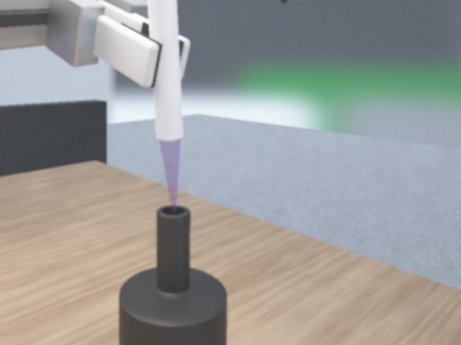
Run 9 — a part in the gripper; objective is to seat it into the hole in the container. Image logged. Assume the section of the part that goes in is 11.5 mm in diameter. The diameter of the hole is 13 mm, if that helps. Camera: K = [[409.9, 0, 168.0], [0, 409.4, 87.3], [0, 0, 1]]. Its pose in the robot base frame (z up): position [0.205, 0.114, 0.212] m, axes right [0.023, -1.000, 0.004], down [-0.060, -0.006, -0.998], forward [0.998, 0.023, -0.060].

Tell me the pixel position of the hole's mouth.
(173, 210)
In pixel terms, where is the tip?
(174, 209)
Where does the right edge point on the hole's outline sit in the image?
(185, 210)
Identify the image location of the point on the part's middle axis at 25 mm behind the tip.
(171, 166)
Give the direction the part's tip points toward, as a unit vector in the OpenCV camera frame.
[0.05, 0.98, 0.18]
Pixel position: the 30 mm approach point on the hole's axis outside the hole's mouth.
(173, 156)
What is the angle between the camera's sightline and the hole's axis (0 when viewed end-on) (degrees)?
70
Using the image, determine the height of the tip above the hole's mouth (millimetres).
2
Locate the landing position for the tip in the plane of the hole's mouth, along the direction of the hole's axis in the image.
(173, 212)
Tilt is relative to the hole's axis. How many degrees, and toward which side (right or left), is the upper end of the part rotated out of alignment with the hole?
3° to the left
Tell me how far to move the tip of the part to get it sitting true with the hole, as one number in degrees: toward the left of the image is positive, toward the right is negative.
3°
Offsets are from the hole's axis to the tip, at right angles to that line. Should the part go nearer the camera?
No
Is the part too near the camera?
Yes
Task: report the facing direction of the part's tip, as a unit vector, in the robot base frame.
[0.12, -0.06, -0.99]
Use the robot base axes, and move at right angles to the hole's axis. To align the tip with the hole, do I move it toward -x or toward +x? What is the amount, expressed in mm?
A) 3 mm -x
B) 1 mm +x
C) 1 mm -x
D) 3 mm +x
D
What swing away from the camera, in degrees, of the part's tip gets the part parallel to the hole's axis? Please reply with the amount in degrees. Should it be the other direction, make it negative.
-7
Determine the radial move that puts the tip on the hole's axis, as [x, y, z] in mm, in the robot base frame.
[3.0, 0.3, 0.0]
